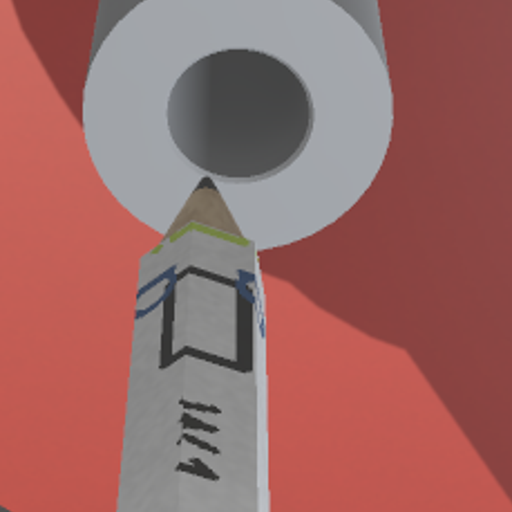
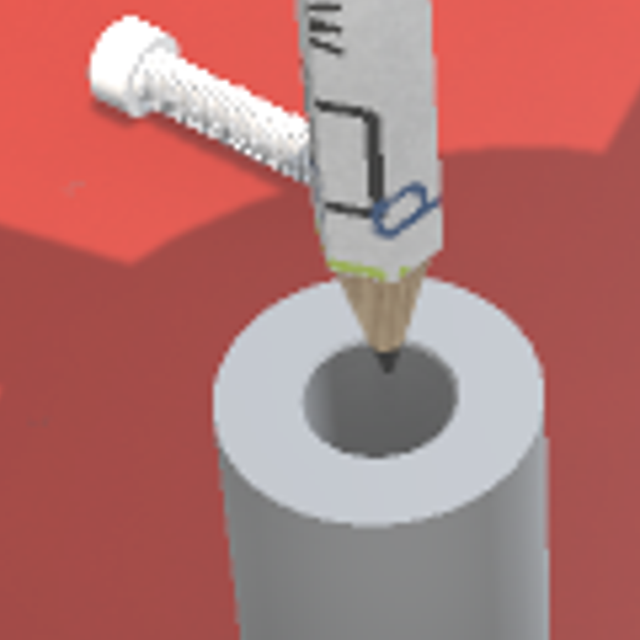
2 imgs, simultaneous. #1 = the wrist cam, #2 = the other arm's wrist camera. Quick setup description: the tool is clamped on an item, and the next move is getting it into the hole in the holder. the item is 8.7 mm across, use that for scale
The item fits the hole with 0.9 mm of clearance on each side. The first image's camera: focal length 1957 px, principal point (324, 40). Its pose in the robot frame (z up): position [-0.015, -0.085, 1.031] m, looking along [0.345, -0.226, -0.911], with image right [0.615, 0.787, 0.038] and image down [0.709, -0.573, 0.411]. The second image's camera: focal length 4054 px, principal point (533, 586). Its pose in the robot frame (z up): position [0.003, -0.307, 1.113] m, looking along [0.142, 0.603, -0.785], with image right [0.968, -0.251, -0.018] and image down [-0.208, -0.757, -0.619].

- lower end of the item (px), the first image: (206, 181)
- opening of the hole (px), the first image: (238, 116)
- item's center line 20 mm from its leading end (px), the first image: (201, 336)
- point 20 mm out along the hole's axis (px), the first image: (237, 255)
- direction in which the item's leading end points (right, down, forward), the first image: [-0.04, -0.41, 0.91]
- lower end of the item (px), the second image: (388, 369)
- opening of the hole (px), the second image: (378, 396)
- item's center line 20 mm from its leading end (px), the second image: (373, 160)
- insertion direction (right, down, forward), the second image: [0.02, 0.62, 0.79]
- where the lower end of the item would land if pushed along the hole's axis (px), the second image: (392, 428)
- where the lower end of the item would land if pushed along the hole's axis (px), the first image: (207, 142)
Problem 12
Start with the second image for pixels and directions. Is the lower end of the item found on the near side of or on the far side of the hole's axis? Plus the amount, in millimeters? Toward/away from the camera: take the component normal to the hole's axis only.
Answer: 3.0 mm to the near side
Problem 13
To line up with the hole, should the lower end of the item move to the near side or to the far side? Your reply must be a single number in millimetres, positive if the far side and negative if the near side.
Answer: +3.0
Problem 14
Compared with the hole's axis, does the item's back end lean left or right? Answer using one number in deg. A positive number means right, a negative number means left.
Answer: 0
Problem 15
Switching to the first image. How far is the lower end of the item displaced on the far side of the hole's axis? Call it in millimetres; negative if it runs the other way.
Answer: +2.2
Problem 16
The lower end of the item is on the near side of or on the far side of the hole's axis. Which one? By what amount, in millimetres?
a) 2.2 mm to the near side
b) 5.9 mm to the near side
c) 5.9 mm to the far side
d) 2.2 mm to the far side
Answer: d
